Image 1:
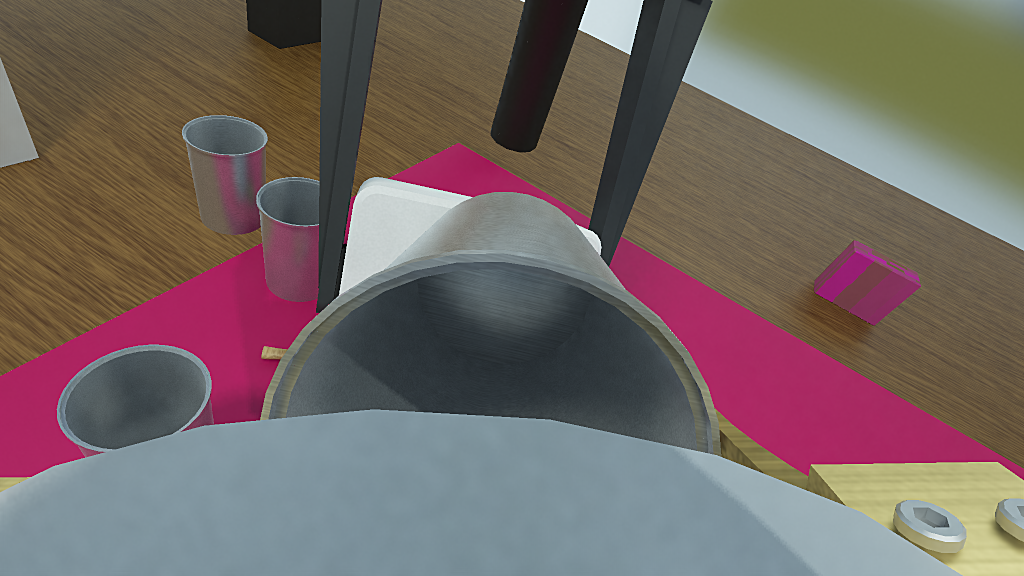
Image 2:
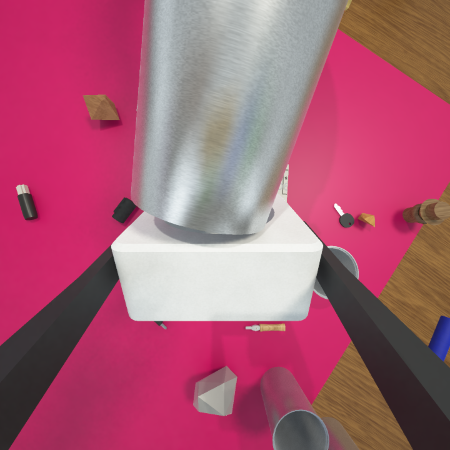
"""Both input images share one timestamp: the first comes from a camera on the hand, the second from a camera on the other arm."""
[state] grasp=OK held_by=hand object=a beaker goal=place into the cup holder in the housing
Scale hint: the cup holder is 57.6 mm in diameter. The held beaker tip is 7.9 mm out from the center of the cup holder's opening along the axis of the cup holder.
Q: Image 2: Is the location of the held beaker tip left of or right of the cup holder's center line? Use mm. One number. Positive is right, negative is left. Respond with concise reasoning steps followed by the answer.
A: Tip at [201, 206], cup holder at [217, 208]
Gap along the axis ≈ 7.9 mm
Pushed straight in, it lands at [202, 223]
Its miss has a component of 15.4 px left
Scale that way ≈ 2.1 px/mm
Offset = 15.4 / 2.1 = 7.3 mm
Answer: -7.3
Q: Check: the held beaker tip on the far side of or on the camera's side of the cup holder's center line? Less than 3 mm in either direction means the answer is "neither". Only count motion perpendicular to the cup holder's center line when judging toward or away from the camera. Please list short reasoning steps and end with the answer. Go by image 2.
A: Image 2: tip at [201, 206], cup holder at [217, 208]
Image 1: tip at [505, 283], cup holder at [468, 329]
Let g be the gap along the axis, d the offset away from image 2's camera, and s the offset to the right in image 2
s ≈ -7.3 mm
In image 2 it looks 1.1 mm out along the axis: 0.94 g + 0.34 d + 0.01 s = 1.1
In image 1 it looks -7.9 mm out along the axis: 0.39 g + 0.79 d - 0.47 s = -7.9
Solving: g = 7.8 mm, d = -18.2 mm
Answer: camera's side
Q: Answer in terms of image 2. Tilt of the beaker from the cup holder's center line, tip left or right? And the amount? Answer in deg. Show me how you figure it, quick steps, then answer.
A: Tip at [201, 206]
50 mm back along its center line: [232, 68]
If it were straight, that would be at [194, 58]
The difference has a component of 37.9 px right
At about 3.02 px/mm, that's 37.9 / 3.02 = 12.5 mm
Its back end leans asin(12.5 / 50) = 14° that way, so its tip points left
Answer: 14 deg left
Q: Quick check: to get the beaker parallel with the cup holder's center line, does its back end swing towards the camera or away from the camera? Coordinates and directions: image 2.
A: towards
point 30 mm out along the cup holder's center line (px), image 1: [487, 370]
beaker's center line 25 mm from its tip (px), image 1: [502, 313]
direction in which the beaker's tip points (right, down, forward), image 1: [0.01, -0.31, 0.95]
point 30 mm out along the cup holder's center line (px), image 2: [216, 147]
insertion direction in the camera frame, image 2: [0.00, 0.91, 0.41]
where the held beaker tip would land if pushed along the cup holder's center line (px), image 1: [499, 276]
